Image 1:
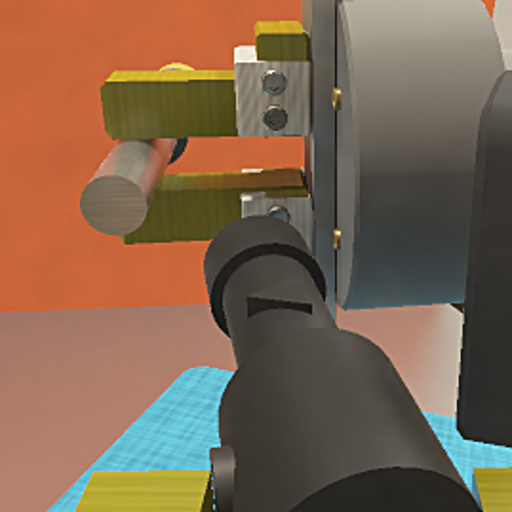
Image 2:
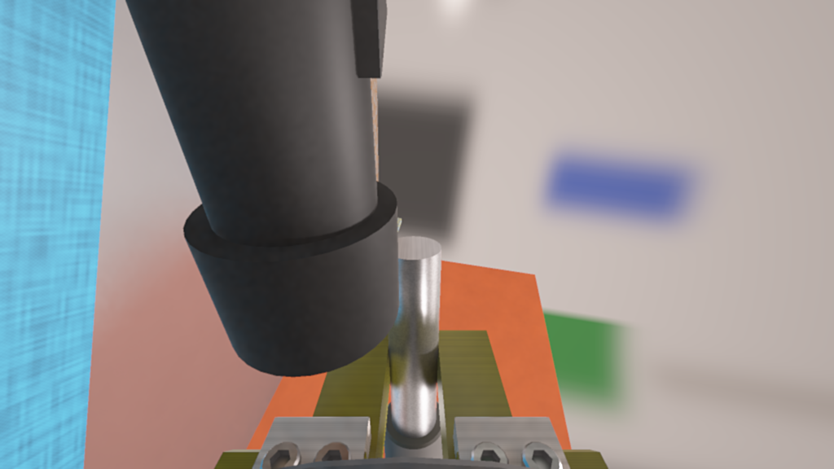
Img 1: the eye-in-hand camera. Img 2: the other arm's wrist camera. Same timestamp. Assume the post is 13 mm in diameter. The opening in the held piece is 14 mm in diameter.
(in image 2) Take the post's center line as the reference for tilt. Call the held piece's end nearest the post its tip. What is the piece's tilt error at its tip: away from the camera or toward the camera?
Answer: The tip is off by 9° away from the camera.
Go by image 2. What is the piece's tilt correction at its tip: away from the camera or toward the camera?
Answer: The tip needs 9° toward the camera.
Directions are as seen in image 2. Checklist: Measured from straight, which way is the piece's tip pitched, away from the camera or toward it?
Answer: The tip is pitched 9° away from the camera.
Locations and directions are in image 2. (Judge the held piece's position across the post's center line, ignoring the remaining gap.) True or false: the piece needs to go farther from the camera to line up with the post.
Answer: True
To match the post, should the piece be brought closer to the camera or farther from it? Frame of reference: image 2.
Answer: Farther
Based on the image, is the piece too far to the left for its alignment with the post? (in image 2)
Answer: Yes
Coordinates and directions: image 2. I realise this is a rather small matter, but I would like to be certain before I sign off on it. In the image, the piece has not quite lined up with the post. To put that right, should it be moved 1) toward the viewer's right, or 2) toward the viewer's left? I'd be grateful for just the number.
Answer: 1
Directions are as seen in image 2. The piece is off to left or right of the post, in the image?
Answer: Left
